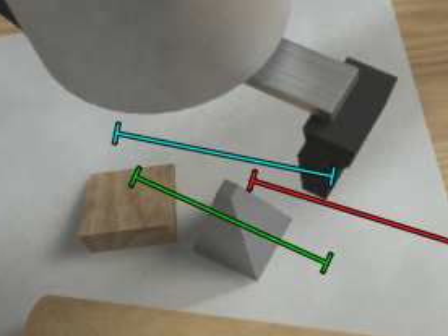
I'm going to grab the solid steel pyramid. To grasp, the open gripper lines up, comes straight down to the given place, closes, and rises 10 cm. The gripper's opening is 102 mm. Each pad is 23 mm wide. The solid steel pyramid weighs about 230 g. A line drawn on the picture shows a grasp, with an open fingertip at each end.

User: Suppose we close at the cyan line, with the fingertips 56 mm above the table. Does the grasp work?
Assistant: No.
